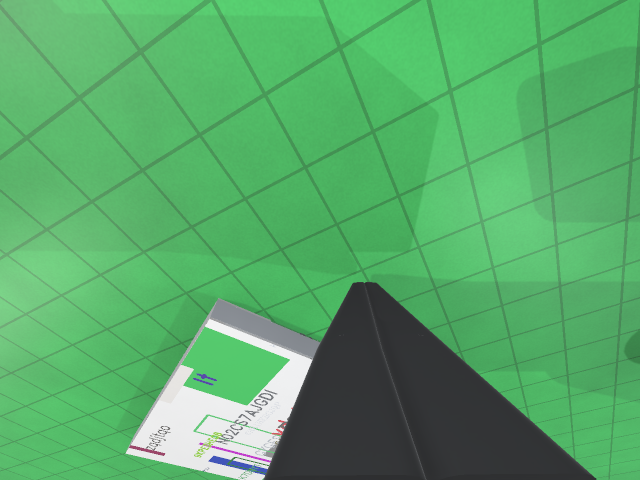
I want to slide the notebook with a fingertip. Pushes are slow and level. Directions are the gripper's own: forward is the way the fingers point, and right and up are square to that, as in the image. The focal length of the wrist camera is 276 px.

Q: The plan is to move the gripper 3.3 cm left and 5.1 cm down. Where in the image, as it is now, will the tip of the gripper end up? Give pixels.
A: (284, 370)

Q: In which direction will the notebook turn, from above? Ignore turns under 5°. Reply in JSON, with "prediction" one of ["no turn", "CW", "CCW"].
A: {"prediction": "no turn"}

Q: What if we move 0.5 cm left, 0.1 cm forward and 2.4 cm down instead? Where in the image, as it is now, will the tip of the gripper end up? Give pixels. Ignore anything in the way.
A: (346, 330)

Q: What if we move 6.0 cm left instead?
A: (203, 287)

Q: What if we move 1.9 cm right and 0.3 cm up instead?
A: (415, 281)

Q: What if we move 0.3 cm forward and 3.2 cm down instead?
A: (356, 337)
